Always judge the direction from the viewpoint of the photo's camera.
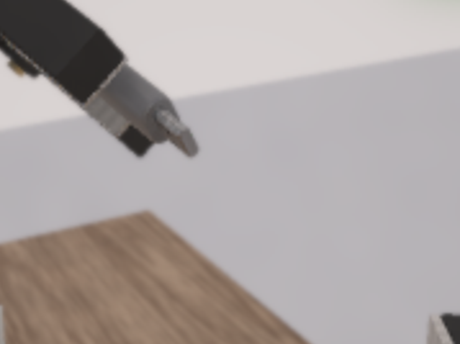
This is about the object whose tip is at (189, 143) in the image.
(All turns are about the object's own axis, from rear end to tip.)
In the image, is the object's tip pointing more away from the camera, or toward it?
Toward
